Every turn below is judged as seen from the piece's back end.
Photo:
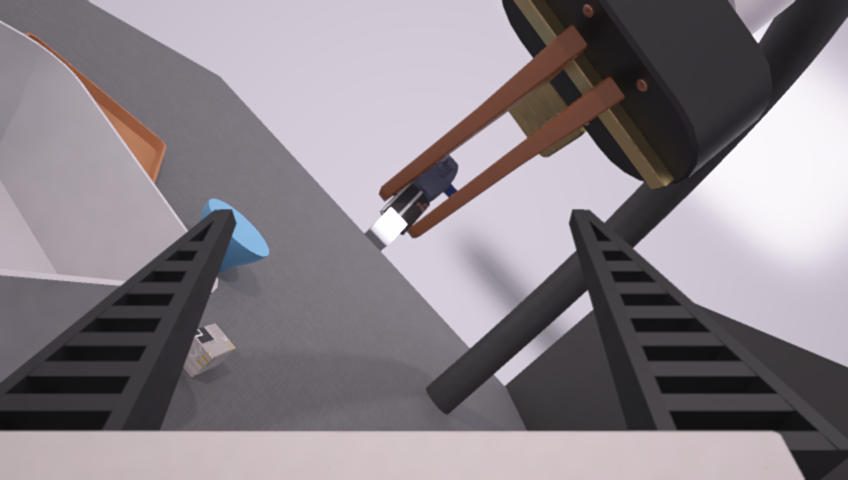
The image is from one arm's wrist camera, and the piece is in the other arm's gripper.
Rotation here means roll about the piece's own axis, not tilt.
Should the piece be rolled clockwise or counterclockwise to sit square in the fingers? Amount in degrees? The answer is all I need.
1.3° counterclockwise
